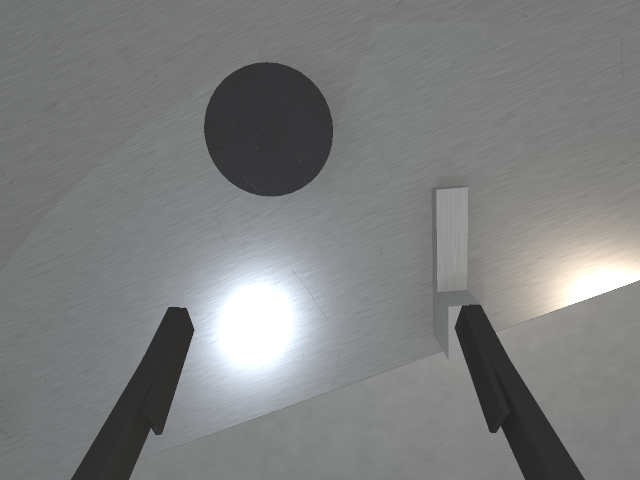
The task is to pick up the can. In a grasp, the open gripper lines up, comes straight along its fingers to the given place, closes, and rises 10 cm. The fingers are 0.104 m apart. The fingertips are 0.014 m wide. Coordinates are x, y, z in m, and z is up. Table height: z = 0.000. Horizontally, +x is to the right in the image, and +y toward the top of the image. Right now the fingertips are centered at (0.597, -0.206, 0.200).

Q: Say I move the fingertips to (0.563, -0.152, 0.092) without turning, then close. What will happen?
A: It's held firmly, and lifts cleanly.

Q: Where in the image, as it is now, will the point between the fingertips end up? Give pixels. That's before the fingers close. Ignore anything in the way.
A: (269, 161)
